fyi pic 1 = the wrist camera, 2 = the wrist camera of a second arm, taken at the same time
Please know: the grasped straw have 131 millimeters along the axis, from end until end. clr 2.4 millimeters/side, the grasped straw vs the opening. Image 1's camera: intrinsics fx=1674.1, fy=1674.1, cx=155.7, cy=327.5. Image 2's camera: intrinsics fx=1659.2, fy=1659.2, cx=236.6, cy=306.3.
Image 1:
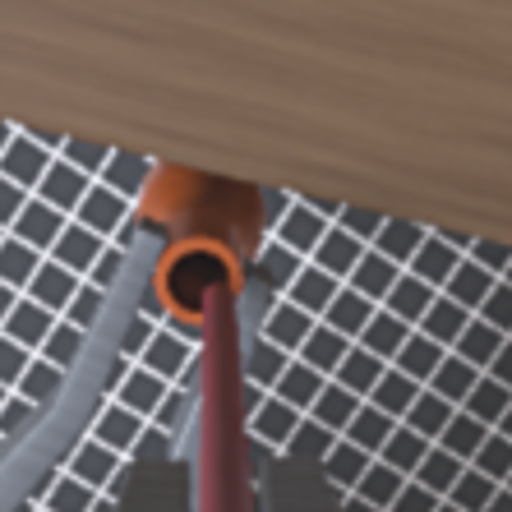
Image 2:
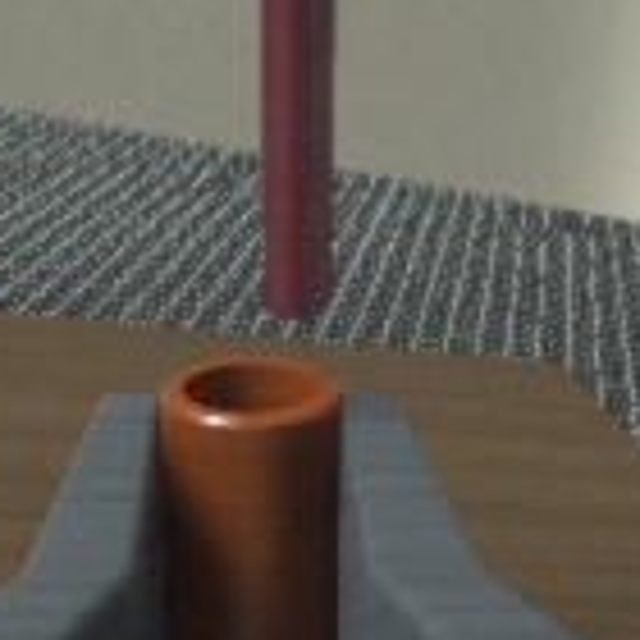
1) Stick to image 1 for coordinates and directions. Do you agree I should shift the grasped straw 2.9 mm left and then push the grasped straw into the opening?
Yes. It's already straight, so go ahead.

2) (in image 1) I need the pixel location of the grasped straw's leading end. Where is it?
[219, 299]

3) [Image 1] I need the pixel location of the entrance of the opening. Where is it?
[199, 281]

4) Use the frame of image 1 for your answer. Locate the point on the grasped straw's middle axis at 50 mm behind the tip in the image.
[222, 385]

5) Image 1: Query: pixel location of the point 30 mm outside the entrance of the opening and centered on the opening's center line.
[198, 325]

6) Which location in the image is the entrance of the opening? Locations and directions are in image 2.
[250, 387]

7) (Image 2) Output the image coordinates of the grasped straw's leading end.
[297, 306]

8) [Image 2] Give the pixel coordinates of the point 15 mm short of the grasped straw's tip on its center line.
[297, 92]

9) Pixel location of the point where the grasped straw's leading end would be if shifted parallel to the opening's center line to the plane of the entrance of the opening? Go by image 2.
[296, 387]

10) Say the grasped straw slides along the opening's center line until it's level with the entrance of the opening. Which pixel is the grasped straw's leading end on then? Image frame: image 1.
[219, 291]
